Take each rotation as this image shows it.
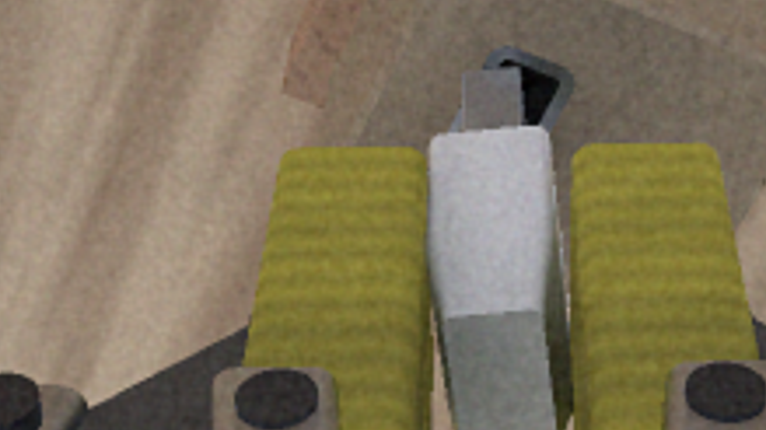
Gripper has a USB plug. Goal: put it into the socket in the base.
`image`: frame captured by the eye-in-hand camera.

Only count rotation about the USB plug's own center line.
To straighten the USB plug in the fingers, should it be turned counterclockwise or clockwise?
clockwise
